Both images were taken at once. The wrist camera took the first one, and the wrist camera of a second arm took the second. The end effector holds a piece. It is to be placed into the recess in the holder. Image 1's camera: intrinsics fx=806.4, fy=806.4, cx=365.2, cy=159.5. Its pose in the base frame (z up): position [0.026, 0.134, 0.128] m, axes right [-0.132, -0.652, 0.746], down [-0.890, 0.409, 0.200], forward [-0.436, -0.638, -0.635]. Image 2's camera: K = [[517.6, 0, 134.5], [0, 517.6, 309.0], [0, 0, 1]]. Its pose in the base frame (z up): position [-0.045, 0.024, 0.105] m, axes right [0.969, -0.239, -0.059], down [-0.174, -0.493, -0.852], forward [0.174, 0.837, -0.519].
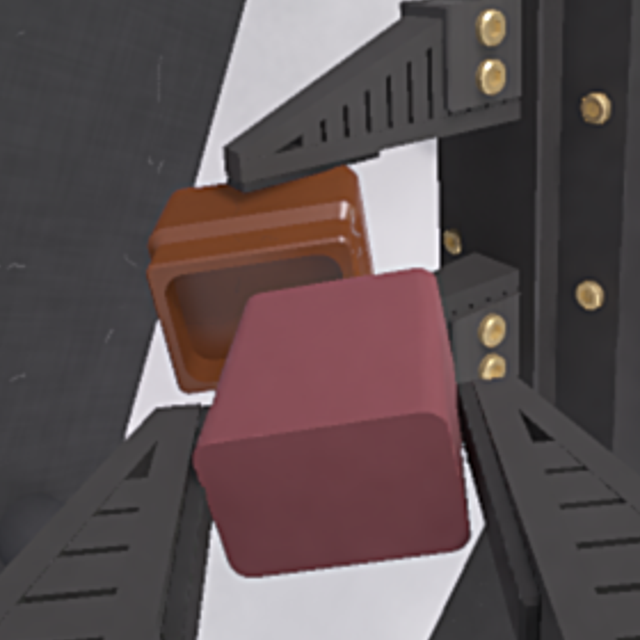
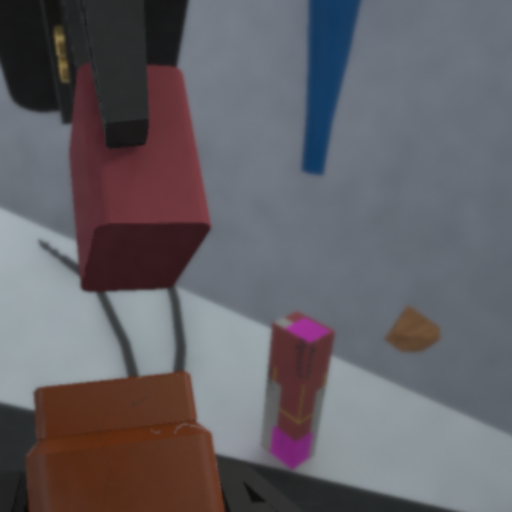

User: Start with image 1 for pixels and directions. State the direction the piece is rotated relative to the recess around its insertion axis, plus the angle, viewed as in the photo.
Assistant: counterclockwise, 3.3°

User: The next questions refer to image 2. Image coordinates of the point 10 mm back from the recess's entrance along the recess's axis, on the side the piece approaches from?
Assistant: (98, 328)

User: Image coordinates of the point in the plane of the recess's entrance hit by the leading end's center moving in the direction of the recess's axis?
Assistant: (155, 374)

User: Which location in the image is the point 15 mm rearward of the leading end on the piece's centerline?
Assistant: (127, 169)

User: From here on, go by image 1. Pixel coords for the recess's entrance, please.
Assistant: (261, 320)

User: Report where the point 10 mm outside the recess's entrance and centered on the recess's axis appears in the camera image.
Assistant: (253, 365)

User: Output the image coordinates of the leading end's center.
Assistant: (350, 338)

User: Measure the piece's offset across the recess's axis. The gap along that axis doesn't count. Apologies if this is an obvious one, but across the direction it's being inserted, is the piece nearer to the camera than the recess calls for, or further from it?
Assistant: nearer

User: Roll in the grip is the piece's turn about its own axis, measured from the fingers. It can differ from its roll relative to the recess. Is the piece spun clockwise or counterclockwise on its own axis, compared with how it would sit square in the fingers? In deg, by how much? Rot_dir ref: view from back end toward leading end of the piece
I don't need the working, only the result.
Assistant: Counterclockwise, 9.2°

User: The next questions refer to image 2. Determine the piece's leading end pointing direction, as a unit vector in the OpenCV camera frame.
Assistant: [0.12, 0.94, -0.33]

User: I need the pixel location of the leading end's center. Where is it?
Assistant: (139, 262)

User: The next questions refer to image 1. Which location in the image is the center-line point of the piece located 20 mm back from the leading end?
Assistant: (337, 463)

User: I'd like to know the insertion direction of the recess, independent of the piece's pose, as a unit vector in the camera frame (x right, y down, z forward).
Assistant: [-0.03, -0.35, 0.94]

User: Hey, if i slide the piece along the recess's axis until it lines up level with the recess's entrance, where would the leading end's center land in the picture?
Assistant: (349, 270)

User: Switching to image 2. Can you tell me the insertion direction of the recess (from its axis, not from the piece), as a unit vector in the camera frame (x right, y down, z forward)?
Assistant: [0.13, 0.96, -0.26]

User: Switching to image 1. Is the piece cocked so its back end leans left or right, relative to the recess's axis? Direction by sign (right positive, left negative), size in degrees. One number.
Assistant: -4.0

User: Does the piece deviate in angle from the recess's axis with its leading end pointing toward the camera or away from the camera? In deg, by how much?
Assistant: Away, 0.2°

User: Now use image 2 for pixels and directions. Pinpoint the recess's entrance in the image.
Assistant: (105, 392)

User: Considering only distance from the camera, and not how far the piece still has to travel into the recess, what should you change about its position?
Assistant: Move it farther from the camera
